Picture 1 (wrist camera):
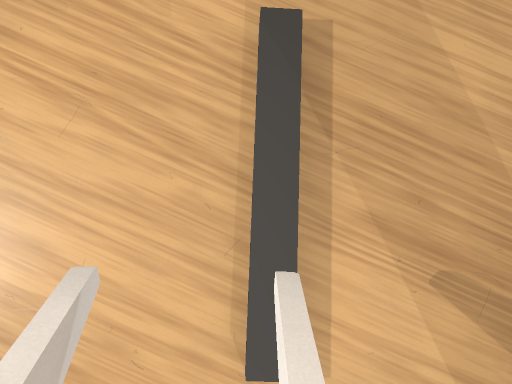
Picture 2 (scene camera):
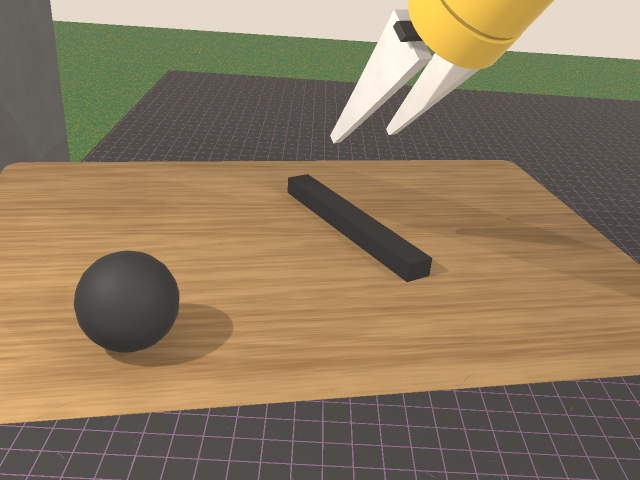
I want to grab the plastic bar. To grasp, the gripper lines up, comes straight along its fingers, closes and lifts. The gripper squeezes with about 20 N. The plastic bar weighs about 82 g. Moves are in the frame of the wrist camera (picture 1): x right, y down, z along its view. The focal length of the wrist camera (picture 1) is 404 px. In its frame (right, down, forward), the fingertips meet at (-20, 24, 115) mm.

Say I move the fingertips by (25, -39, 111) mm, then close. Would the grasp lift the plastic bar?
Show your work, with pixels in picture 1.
Open fingertips: (220, 163) and (309, 166)
Their height above the table: 13 mm
Way in: clear.
The fingers overlap it by 9 mm from their tips.
Width at the pads: 24 mm
Once gripped, the pads press on it head-on.
Weight: about 82 g
Center of mass: (275, 183)
The pads can hold that.
Answer: Yes

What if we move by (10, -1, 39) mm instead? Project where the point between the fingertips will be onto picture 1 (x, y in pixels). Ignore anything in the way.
(230, 253)

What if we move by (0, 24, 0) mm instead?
(187, 359)

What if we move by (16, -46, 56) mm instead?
(248, 140)
